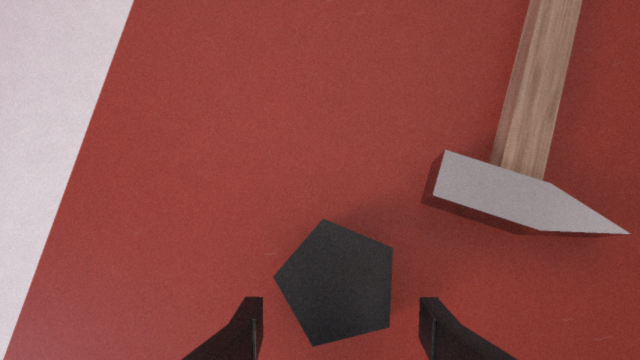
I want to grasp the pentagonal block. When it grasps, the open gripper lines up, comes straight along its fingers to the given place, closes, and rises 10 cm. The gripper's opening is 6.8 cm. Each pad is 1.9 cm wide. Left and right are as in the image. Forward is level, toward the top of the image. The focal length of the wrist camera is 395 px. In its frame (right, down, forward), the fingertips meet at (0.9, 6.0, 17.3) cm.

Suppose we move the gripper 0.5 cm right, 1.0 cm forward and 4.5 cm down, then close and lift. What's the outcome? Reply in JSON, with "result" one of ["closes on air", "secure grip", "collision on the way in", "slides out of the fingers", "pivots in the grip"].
{"result": "collision on the way in"}

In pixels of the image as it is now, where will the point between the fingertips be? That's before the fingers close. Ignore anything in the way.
(345, 288)

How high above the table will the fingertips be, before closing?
1.8 cm
